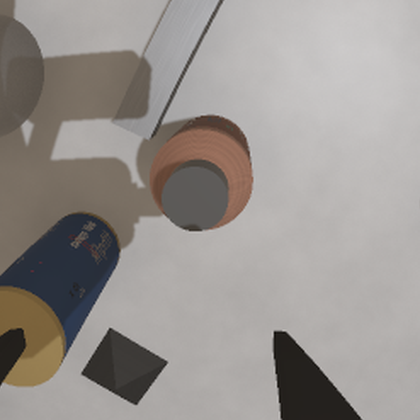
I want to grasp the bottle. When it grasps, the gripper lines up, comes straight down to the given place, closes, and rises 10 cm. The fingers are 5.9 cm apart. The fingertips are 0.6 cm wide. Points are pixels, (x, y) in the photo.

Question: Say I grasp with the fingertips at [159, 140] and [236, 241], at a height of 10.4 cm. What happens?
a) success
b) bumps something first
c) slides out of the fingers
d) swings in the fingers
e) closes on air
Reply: a
